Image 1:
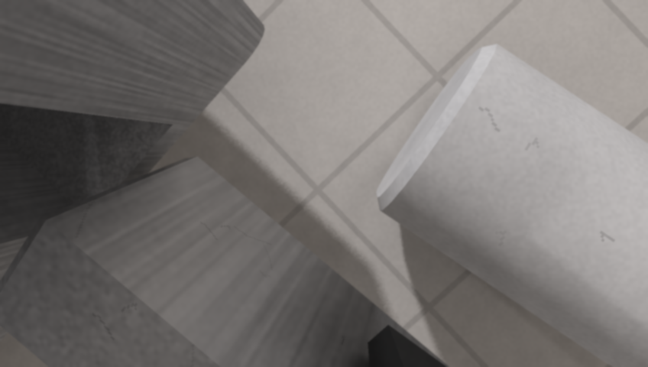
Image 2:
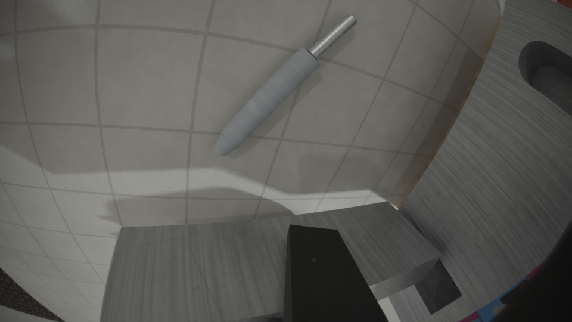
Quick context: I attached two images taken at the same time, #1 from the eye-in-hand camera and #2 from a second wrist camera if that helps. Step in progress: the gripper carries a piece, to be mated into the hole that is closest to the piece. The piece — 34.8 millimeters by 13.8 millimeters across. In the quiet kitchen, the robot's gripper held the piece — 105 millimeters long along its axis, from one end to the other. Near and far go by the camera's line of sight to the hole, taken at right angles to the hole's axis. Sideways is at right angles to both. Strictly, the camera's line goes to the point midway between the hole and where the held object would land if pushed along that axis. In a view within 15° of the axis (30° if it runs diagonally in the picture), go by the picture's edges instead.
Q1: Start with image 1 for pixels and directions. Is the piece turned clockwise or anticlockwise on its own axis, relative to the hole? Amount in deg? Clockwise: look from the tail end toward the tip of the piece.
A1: 12.2° anticlockwise
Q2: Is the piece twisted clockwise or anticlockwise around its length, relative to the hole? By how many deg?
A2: 12.2° anticlockwise
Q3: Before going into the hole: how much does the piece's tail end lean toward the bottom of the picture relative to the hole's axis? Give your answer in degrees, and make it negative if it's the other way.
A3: -2.9
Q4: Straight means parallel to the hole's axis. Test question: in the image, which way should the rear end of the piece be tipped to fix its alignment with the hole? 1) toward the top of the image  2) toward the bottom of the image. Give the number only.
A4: 2
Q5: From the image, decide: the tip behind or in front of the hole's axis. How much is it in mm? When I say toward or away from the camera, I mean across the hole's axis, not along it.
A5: 13.8 mm behind
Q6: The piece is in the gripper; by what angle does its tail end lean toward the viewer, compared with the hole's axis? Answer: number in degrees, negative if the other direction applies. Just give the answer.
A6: 1.2
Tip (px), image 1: (105, 213)
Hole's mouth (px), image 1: (51, 181)
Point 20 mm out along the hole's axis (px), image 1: (188, 309)
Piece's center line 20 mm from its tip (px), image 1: (222, 311)
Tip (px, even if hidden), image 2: (408, 237)
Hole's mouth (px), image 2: (422, 266)
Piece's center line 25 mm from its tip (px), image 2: (360, 252)
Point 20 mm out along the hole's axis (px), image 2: (389, 281)
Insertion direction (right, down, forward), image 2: [0.93, 0.00, 0.37]
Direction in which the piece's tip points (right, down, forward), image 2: [0.94, -0.04, 0.33]
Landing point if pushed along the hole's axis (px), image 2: (412, 236)
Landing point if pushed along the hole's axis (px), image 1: (89, 198)
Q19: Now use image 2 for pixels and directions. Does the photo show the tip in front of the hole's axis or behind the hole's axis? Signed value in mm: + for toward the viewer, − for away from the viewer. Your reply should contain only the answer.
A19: -0.5
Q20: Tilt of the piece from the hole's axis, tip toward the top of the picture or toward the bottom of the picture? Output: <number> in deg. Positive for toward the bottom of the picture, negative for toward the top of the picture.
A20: -0.9
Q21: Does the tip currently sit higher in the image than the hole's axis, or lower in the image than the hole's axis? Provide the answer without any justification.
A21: Higher
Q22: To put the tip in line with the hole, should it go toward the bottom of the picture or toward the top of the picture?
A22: Down
